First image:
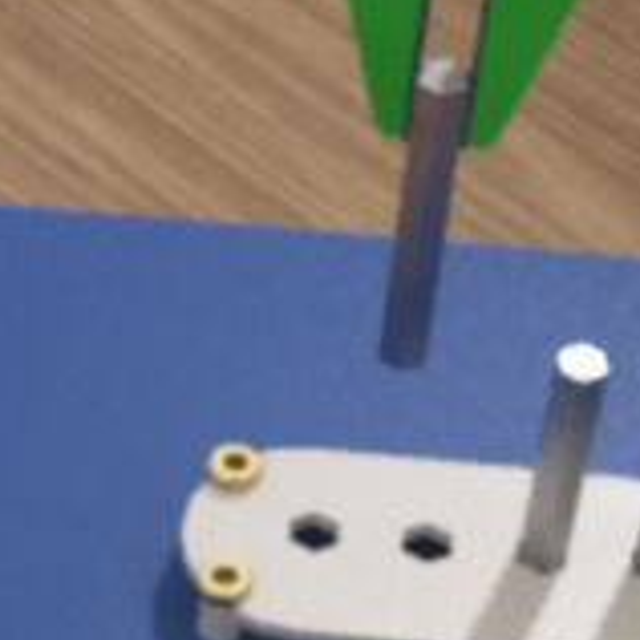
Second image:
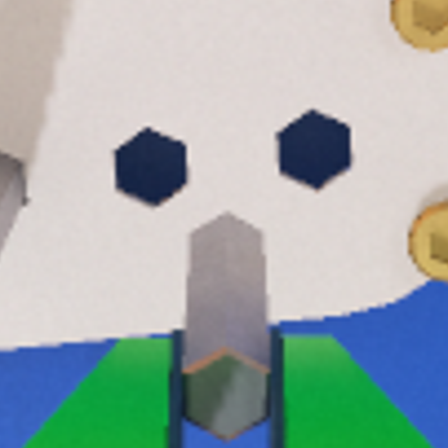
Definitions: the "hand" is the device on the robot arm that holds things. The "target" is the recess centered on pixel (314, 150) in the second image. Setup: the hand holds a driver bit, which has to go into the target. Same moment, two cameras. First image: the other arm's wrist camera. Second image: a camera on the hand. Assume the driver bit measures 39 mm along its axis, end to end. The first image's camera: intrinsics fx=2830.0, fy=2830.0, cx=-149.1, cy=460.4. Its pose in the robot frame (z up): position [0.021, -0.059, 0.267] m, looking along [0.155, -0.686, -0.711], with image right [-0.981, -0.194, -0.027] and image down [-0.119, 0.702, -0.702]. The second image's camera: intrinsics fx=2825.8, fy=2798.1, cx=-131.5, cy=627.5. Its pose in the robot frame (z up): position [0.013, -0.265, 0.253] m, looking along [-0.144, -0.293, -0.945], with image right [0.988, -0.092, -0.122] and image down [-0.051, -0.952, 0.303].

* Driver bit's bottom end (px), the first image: x=402, y=356
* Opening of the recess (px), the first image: x=314, y=532
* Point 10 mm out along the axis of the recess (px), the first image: x=321, y=474
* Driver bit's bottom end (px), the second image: x=226, y=251
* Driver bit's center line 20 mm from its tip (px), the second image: x=226, y=318
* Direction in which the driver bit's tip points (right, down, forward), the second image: [0.12, -0.35, 0.93]
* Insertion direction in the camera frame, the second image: [0.12, -0.30, 0.95]
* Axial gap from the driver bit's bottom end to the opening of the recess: 27.4 mm
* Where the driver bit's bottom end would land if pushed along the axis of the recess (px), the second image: x=227, y=194
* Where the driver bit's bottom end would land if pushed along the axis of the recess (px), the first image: x=377, y=521

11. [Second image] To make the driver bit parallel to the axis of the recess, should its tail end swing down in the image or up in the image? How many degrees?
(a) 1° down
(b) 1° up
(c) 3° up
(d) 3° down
c

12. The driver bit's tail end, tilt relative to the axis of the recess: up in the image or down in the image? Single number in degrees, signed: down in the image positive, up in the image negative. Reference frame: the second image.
3

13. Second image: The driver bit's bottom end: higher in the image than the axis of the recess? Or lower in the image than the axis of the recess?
Lower

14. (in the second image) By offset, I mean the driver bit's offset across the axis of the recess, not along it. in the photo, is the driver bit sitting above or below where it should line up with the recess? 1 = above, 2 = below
2

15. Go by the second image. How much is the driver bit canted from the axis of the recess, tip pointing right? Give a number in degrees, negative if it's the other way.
0
